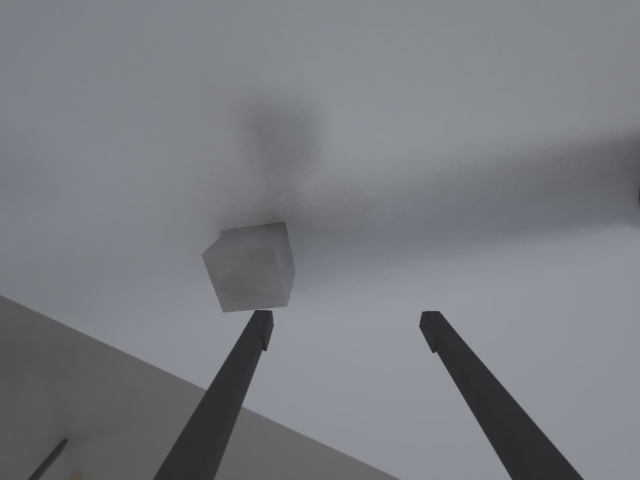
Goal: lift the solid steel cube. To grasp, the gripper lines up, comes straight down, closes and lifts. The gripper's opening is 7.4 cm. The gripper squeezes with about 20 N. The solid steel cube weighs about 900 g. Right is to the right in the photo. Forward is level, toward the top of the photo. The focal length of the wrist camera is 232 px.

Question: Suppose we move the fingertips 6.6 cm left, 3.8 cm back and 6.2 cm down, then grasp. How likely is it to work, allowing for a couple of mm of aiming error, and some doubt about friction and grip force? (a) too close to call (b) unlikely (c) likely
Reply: b

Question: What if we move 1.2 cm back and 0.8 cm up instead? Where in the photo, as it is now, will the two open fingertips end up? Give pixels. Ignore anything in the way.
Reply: (271, 346) and (422, 348)

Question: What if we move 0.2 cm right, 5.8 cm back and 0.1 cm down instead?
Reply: (284, 392) and (406, 393)

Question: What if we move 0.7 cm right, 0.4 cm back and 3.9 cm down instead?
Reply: (296, 281) and (407, 282)

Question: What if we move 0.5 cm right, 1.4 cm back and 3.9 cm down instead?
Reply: (293, 293) and (402, 293)

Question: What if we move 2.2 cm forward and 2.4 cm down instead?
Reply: (279, 257) and (410, 257)

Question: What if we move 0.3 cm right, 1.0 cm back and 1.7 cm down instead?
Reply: (286, 311) and (412, 311)

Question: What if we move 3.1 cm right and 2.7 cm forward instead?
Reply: (336, 272) and (500, 272)
